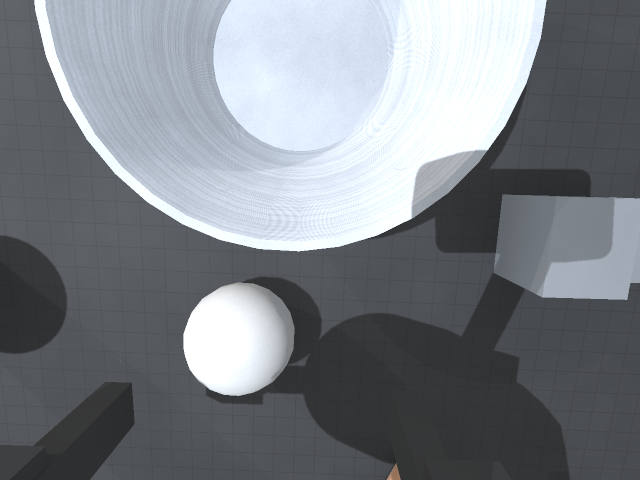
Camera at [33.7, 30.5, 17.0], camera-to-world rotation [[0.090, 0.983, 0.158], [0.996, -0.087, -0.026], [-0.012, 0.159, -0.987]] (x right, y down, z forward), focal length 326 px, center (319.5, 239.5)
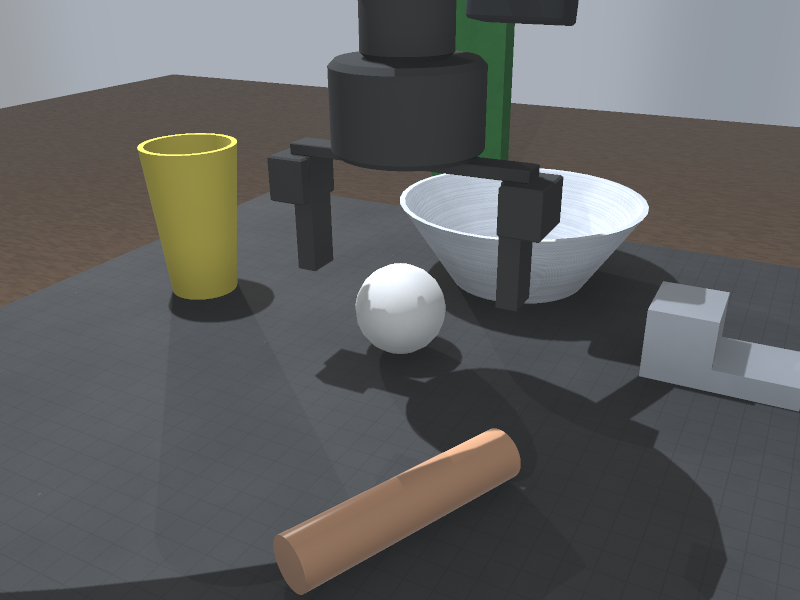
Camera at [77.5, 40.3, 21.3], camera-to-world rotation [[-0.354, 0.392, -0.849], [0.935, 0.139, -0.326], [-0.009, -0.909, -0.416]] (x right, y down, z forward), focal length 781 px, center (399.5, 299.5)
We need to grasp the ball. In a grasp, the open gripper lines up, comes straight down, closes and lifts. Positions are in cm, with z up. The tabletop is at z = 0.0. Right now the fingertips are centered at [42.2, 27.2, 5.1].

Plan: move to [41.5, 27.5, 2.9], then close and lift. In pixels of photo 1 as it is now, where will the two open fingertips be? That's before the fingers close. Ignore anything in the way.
[162, 358] and [384, 365]

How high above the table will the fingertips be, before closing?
2.9 cm

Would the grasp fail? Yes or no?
No
